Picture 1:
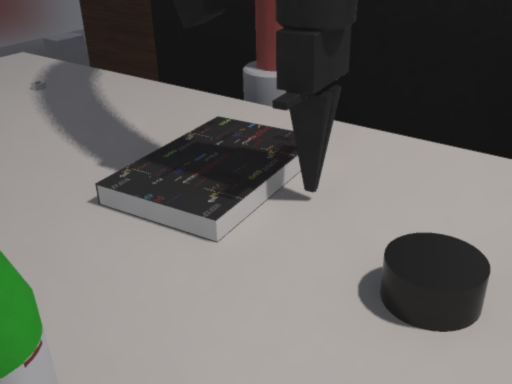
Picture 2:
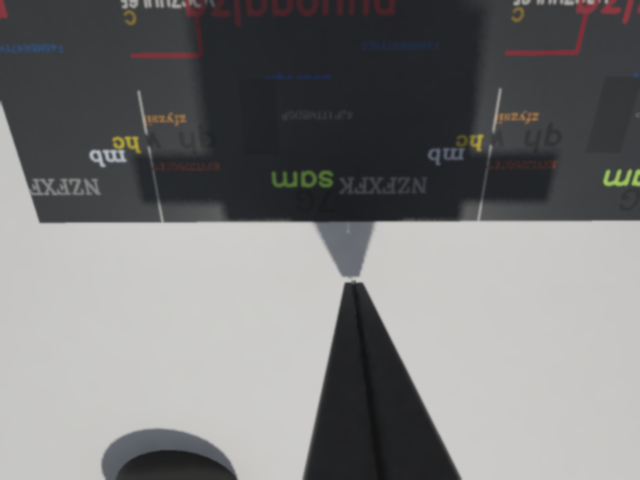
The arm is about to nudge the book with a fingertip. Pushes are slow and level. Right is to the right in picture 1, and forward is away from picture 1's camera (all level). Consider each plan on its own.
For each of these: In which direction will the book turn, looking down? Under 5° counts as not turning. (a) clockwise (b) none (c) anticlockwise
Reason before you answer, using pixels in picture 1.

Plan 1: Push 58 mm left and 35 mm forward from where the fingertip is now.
Center of mass: (217, 167)
Path: (310, 190) to (242, 173)
Looking along the push, its line passes 3 mm right of the center of mass.
That leaves almost no lever to turn it.
Answer: b

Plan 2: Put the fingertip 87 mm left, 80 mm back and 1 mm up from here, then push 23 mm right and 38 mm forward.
Center of mass: (217, 167)
Path: (198, 244) to (232, 216)
Looking along the push, its line passes 59 mm right of the center of mass.
Pushing on the right turns it counterclockwise.
Answer: c

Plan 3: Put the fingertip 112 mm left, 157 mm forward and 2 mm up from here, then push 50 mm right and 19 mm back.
Center of mass: (217, 167)
Path: (196, 123) to (241, 128)
Looking along the push, its line passes 94 mm left of the center of mass.
Pushing on the left turns it clockwise.
Answer: a

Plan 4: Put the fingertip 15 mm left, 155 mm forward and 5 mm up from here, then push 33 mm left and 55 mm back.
Center of mass: (217, 167)
Path: (284, 119) to (254, 140)
Looking along the push, its line passes 1 mm left of the center of mass.
That leaves almost no lever to turn it.
Answer: b

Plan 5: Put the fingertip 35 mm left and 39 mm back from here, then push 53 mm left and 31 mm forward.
Center of mass: (217, 167)
Path: (270, 214) to (205, 196)
Looking along the push, its line passes 49 mm left of the center of mass.
Pushing on the left turns it clockwise.
Answer: a

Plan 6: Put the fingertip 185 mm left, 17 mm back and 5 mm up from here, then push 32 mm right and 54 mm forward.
Center of mass: (217, 167)
Path: (84, 199) to (136, 169)
Looking along the push, its line passes 58 mm left of the center of mass.
Pushing on the left turns it clockwise.
Answer: a
